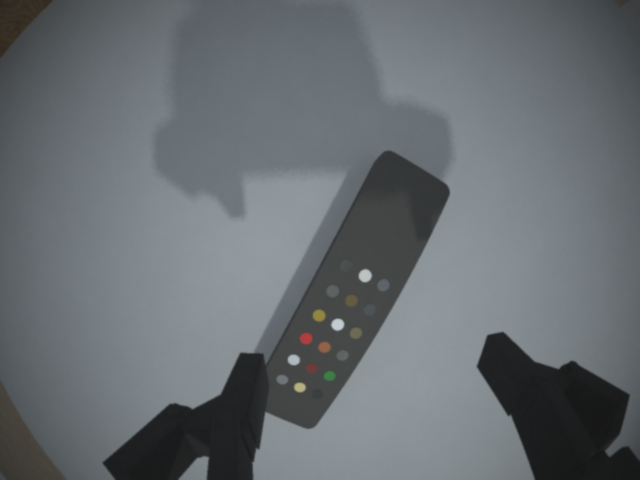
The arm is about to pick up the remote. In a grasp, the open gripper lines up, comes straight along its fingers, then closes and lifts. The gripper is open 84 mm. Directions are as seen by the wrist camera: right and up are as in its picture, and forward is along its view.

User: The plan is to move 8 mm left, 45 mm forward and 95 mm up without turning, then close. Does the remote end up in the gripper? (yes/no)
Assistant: no
